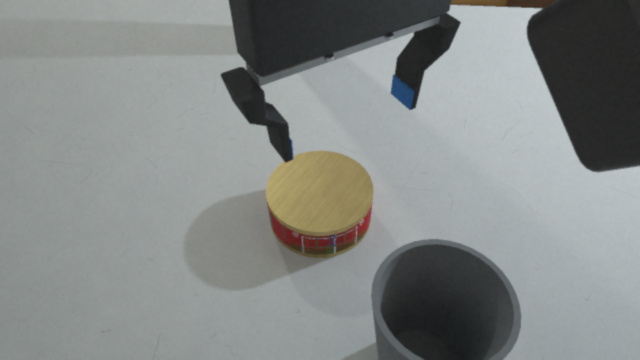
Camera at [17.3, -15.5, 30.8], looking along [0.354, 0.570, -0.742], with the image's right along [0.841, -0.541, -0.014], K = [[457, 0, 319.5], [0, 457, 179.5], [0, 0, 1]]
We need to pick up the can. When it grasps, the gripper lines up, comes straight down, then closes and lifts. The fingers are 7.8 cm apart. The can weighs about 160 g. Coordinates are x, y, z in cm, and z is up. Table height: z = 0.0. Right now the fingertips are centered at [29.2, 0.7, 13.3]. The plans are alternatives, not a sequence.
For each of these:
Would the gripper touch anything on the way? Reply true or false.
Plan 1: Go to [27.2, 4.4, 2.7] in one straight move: true
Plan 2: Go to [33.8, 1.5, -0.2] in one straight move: true
